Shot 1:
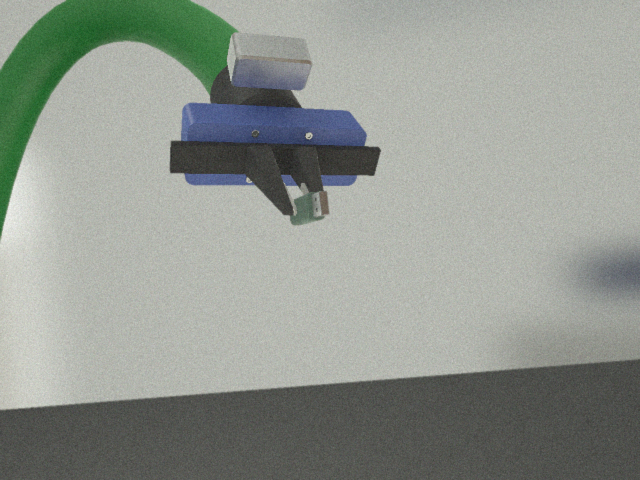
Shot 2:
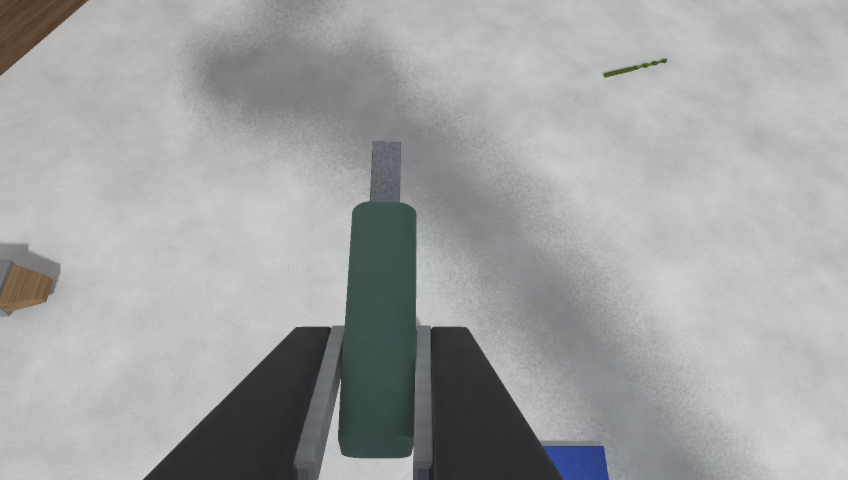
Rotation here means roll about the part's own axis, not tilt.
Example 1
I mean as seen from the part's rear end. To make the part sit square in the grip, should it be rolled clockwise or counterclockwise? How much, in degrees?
Counterclockwise, 4°
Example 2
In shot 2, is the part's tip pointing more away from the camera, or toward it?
Away
